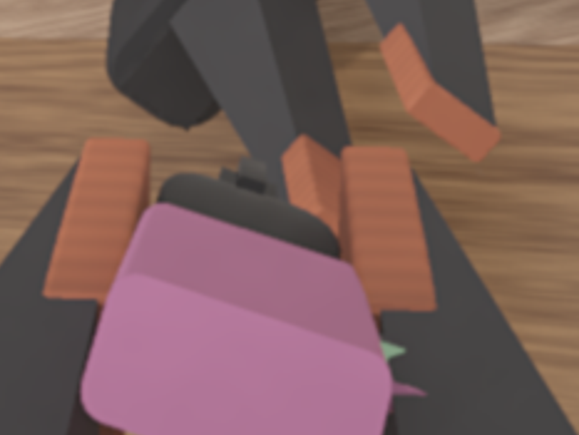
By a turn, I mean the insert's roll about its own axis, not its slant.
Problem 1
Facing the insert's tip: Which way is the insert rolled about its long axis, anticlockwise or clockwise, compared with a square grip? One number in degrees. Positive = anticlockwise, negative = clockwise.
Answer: 15
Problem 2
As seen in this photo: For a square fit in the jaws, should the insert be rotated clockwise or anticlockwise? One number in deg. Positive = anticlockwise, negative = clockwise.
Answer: 15
